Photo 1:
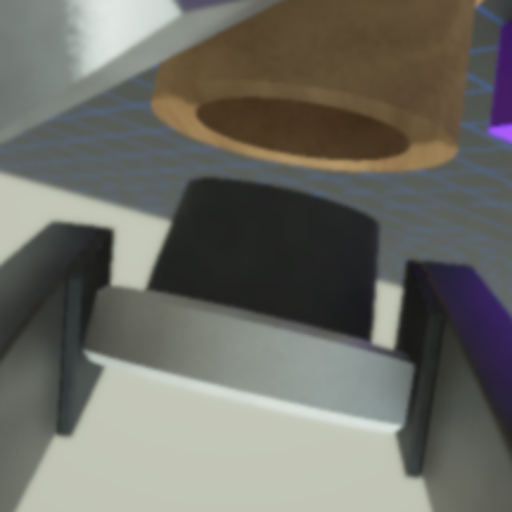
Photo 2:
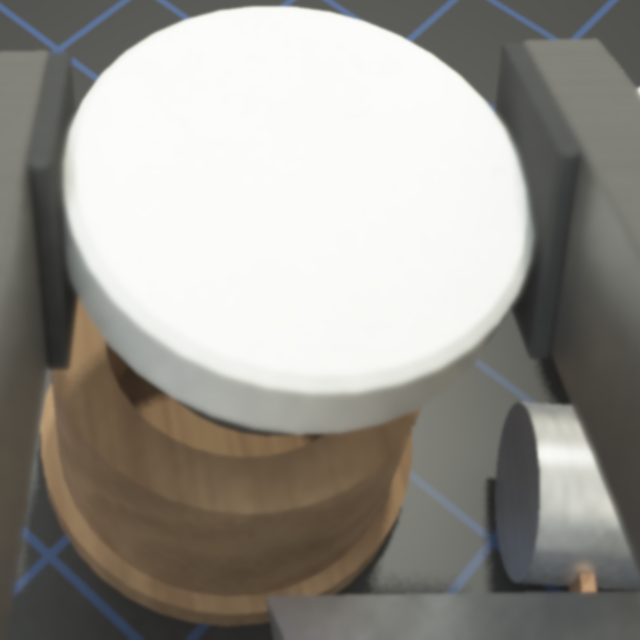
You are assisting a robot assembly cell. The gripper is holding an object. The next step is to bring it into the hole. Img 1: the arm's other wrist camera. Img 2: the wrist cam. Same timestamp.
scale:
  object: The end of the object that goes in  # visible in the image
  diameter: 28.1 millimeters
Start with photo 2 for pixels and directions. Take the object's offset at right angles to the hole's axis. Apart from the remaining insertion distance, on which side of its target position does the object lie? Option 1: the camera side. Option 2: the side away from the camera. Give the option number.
1
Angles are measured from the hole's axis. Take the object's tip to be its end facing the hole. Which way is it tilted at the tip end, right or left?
left
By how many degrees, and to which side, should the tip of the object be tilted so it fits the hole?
3° to the right
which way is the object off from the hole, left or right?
right
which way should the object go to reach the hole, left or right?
left
